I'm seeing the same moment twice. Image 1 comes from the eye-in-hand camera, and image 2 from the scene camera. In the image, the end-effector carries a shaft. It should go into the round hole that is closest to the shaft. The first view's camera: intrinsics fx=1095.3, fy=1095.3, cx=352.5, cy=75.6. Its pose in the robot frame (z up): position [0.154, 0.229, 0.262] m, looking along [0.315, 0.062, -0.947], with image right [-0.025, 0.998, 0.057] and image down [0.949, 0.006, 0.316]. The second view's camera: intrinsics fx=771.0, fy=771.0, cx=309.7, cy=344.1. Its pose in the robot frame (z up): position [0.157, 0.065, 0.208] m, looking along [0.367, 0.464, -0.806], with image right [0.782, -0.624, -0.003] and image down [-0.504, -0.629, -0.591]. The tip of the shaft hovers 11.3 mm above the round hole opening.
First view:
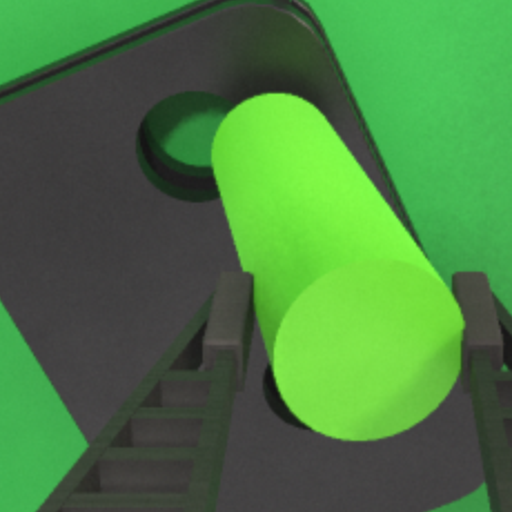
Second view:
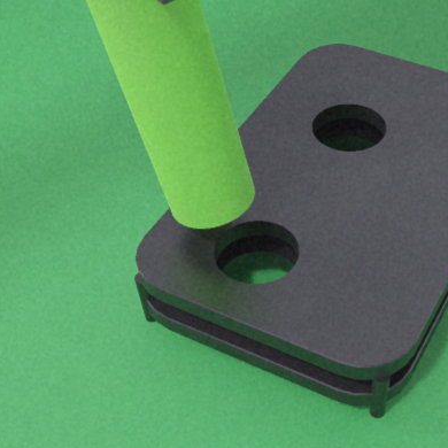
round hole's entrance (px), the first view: (196, 147)
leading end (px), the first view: (273, 153)
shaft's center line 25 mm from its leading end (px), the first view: (291, 190)
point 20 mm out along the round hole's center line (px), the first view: (188, 183)
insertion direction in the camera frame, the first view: [-0.06, -0.32, 0.95]
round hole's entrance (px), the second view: (256, 251)
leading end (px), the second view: (213, 199)
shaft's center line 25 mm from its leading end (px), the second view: (190, 133)
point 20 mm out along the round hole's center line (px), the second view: (252, 205)
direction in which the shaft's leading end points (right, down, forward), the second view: [0.17, 0.63, 0.76]
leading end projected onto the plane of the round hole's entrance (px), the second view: (216, 224)
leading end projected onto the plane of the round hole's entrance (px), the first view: (274, 134)
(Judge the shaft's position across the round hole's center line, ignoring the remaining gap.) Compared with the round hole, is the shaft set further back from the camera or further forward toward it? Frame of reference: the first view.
Further forward
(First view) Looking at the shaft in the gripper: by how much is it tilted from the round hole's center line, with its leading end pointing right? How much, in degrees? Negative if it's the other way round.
-8
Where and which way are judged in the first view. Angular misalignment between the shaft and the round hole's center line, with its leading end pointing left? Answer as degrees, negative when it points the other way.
8
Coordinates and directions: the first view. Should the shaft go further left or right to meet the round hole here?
left
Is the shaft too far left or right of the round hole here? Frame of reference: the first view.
right
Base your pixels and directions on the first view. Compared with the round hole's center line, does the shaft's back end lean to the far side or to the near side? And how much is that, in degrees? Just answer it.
6 deg to the near side
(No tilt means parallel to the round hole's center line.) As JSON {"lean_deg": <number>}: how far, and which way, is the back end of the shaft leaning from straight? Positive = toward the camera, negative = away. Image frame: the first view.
{"lean_deg": 6}
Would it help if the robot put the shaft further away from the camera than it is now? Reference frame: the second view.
No
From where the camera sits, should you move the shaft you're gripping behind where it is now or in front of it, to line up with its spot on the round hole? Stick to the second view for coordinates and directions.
In front
